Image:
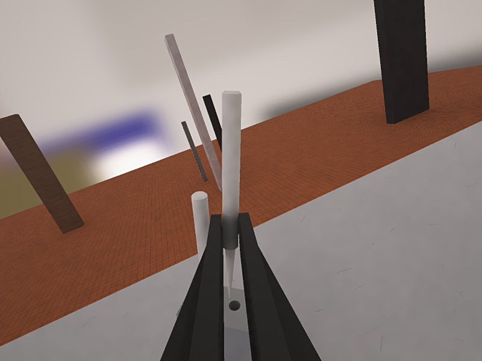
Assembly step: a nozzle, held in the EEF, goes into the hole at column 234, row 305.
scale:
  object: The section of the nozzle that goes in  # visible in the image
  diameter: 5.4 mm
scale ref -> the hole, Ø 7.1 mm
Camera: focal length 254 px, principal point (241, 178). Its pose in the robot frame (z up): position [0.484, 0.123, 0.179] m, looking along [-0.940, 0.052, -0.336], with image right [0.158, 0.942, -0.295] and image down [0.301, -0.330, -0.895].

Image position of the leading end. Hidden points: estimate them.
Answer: (229, 297)

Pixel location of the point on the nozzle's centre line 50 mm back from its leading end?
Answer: (230, 217)

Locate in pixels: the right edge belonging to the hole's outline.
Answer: (240, 305)

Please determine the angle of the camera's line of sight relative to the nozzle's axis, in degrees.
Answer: 44°

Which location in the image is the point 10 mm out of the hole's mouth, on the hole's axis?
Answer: (234, 293)

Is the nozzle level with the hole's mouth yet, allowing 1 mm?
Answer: No

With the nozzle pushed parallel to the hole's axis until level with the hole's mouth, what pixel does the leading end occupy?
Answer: (230, 316)

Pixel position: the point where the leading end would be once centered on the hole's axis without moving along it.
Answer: (233, 286)

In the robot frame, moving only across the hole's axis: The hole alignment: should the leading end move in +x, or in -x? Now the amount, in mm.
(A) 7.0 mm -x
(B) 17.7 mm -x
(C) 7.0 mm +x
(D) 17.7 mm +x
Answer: A

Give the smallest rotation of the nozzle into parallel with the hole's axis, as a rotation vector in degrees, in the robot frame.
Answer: [3, 3, -1]

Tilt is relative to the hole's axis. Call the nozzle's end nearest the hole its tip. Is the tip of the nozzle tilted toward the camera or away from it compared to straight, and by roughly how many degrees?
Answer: Toward the camera, 4°

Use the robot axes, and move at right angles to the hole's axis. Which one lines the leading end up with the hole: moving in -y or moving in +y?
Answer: +y

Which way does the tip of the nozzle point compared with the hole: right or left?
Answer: Left

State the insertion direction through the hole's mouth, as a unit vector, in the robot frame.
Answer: [-0.12, -0.26, -0.96]

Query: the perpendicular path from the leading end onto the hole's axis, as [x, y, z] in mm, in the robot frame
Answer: [-7.0, 3.3, 0.0]

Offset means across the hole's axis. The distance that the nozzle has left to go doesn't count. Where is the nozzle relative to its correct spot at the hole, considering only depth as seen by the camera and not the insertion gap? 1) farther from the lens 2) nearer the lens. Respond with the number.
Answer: 2

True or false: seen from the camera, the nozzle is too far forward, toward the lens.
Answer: True
